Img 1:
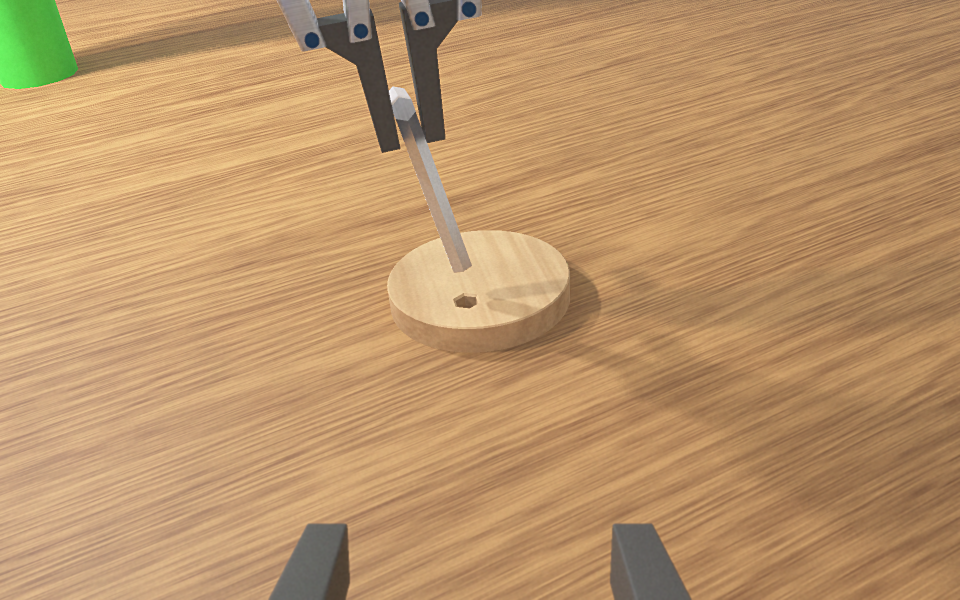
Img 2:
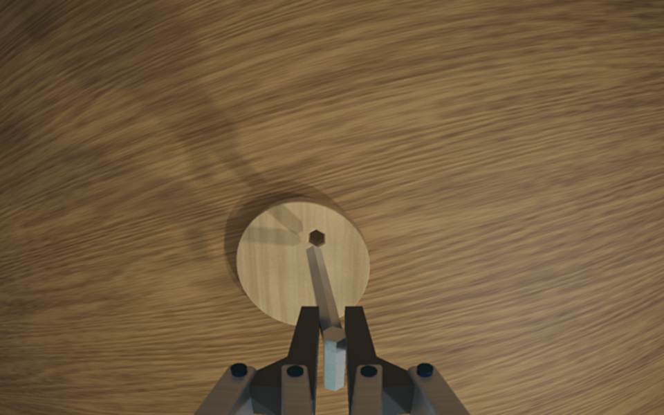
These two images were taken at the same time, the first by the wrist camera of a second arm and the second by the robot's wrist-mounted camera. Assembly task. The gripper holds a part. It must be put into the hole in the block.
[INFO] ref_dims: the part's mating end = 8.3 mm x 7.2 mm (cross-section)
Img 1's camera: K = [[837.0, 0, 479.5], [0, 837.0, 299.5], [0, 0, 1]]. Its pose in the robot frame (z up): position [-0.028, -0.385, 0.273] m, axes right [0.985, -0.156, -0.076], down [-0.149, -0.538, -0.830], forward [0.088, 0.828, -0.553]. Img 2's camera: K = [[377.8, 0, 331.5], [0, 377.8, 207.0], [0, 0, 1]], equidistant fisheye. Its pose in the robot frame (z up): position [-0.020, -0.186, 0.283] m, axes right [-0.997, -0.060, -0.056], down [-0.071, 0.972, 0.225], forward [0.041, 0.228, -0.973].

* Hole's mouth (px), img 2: [316, 238]
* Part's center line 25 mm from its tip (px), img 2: [320, 282]

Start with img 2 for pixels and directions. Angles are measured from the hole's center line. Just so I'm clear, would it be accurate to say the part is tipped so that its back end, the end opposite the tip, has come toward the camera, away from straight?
No

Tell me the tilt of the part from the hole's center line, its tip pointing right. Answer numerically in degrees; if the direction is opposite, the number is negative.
-15

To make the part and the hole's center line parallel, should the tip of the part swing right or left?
Right
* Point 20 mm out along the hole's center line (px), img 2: [311, 251]
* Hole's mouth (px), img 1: [466, 300]
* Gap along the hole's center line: 12 mm
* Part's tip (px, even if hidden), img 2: [313, 252]
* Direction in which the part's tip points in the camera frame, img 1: [0.32, 0.86, 0.41]
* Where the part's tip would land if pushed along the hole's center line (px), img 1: [465, 296]
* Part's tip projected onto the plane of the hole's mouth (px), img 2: [315, 244]

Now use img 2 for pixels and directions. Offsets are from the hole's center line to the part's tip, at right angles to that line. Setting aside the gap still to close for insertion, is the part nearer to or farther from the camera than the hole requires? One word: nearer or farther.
farther
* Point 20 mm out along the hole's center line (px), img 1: [461, 254]
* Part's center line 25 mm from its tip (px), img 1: [439, 207]
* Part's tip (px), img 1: [462, 268]

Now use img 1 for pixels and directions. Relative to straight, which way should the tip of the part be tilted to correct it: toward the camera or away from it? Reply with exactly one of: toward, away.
away

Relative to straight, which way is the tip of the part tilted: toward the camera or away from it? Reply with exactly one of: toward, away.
toward
